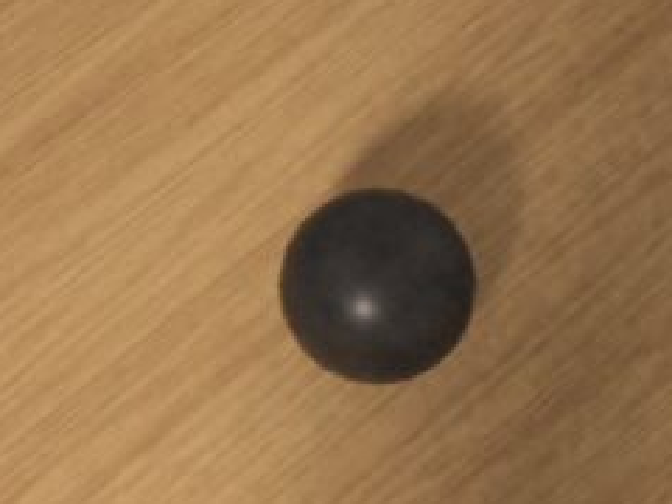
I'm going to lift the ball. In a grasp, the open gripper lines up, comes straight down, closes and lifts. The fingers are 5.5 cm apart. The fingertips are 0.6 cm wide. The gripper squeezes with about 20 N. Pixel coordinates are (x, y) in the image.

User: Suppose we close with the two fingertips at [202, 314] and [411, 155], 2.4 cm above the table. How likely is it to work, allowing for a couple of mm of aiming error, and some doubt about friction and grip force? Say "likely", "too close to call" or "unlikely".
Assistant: unlikely
